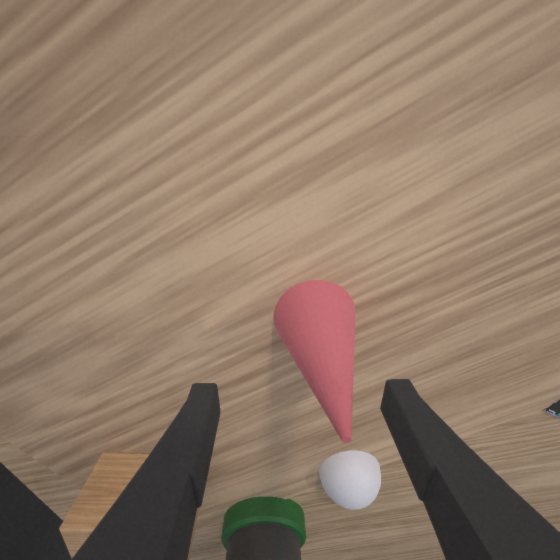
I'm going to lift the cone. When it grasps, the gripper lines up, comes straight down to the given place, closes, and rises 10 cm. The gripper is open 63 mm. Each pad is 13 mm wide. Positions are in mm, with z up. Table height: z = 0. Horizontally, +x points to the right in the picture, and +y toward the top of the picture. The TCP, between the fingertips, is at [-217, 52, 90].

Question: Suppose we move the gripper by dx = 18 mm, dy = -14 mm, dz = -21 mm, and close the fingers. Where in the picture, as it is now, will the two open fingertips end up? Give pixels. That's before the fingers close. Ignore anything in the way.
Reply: [268, 384] and [399, 381]

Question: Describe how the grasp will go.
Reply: It's held firmly, and lifts cleanly.

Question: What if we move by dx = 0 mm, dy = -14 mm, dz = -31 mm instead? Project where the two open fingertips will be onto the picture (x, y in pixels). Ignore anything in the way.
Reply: [232, 368] and [355, 366]

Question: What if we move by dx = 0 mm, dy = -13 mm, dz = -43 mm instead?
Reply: [235, 351] and [349, 349]

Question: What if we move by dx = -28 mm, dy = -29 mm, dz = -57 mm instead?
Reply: [193, 358] and [295, 356]

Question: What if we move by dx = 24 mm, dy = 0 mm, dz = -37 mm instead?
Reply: [279, 338] and [401, 336]

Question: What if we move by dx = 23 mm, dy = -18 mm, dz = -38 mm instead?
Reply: [277, 364] and [392, 362]

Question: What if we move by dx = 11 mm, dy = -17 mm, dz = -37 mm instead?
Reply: [255, 364] and [372, 362]

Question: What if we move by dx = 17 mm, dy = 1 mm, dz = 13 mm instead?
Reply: [261, 425] and [445, 421]
